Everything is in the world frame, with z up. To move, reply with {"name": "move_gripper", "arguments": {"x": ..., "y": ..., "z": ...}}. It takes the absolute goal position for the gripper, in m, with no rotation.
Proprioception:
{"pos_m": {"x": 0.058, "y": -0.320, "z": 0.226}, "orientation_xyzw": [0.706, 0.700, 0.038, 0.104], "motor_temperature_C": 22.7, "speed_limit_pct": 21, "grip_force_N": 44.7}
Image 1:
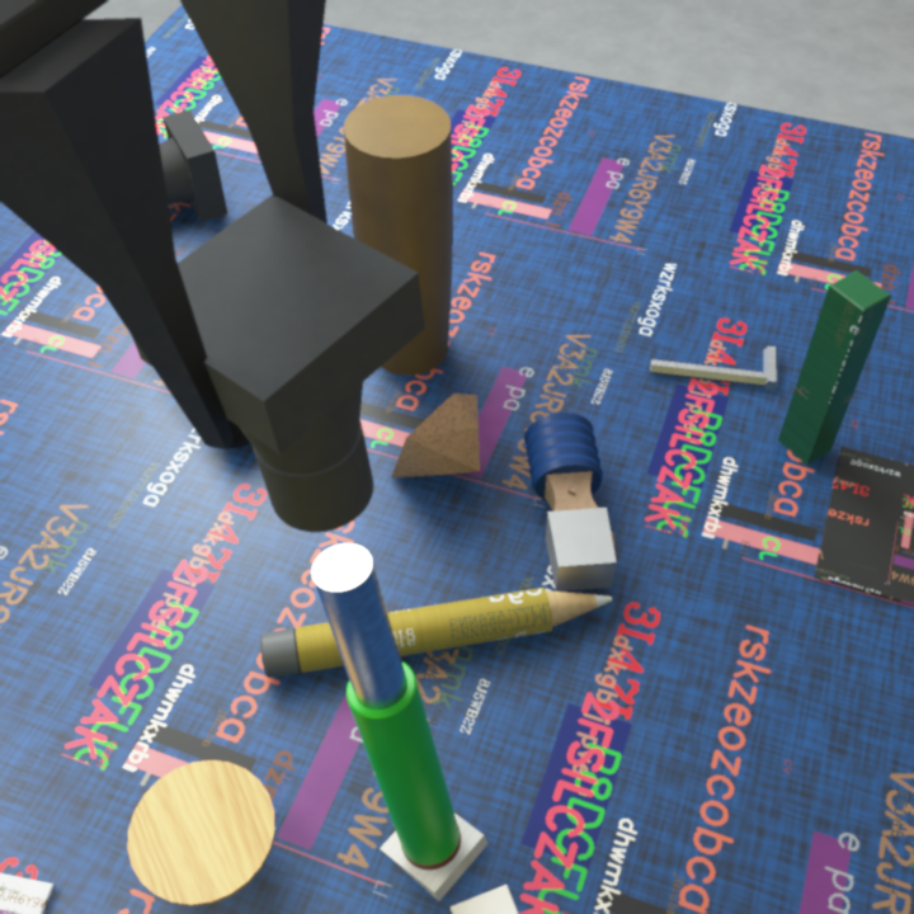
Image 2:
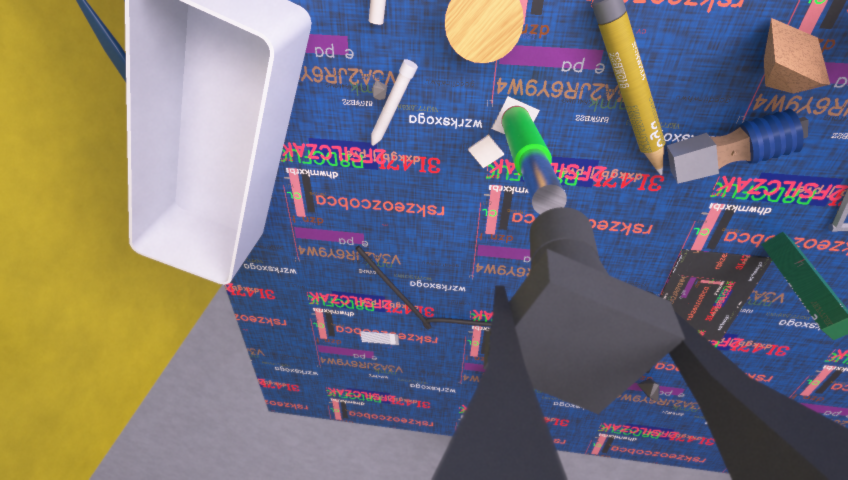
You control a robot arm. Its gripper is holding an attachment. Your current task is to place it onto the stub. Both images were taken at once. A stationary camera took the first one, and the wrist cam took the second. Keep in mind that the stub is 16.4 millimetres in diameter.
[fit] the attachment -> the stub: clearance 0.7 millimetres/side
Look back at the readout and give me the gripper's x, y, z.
{"x": 0.058, "y": -0.320, "z": 0.226}
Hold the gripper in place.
{"name": "move_gripper", "arguments": {"x": 0.058, "y": -0.320, "z": 0.226}}
